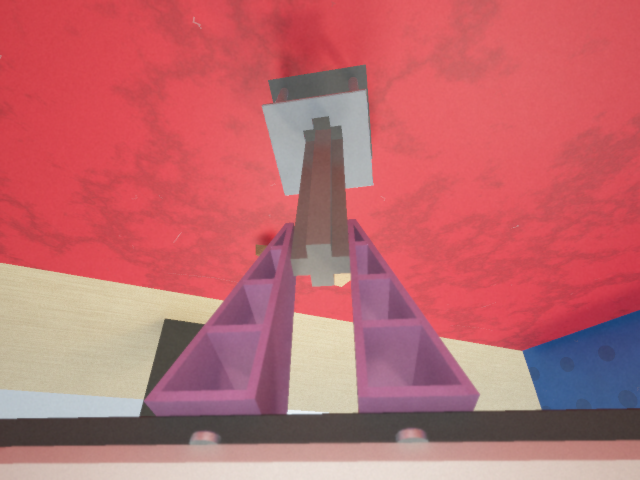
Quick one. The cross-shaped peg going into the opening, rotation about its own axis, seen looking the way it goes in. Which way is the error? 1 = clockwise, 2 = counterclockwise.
1
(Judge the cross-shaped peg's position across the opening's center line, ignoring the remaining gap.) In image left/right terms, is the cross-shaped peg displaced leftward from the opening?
No
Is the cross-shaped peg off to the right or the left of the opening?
It's off to the right.
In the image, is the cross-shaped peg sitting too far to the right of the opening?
Yes
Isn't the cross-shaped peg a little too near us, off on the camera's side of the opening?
No
